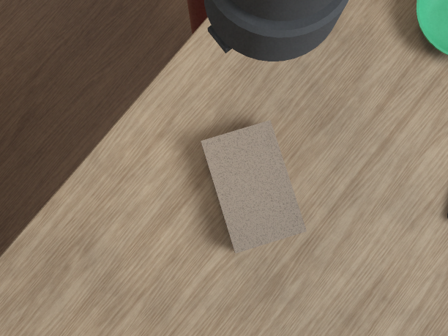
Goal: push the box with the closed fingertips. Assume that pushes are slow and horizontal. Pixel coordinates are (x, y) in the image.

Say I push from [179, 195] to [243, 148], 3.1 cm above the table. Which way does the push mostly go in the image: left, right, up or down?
right

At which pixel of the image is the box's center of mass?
[252, 187]

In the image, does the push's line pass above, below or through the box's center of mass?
Above it

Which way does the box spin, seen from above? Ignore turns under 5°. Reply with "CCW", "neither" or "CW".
CW
